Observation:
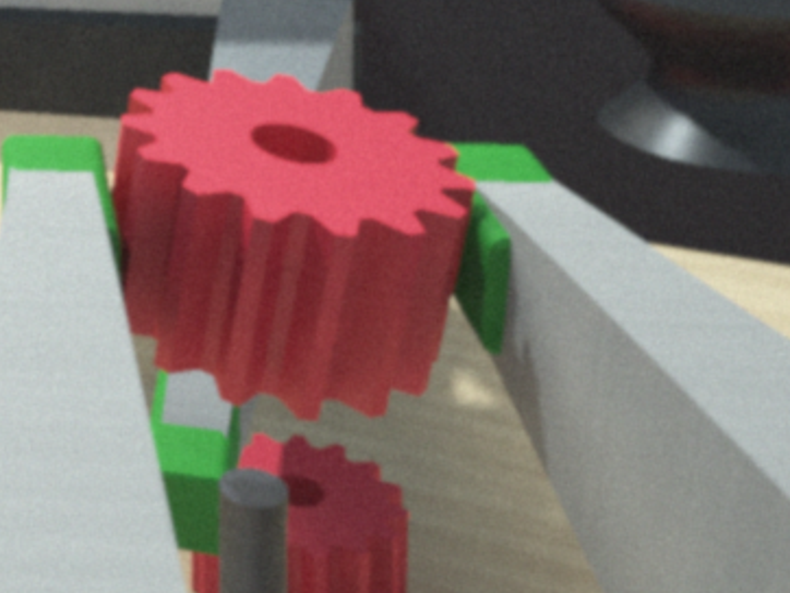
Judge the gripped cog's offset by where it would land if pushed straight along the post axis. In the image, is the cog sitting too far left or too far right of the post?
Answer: Right
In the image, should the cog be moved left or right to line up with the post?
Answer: Left
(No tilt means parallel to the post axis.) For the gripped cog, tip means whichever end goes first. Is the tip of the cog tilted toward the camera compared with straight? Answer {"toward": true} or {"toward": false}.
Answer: {"toward": false}
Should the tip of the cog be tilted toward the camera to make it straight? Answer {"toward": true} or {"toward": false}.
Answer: {"toward": true}
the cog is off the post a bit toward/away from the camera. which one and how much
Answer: away, 0.7 mm
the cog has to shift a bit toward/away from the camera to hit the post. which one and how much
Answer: toward, 0.7 mm
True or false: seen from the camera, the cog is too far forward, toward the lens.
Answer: False
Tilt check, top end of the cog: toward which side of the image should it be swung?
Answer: Left
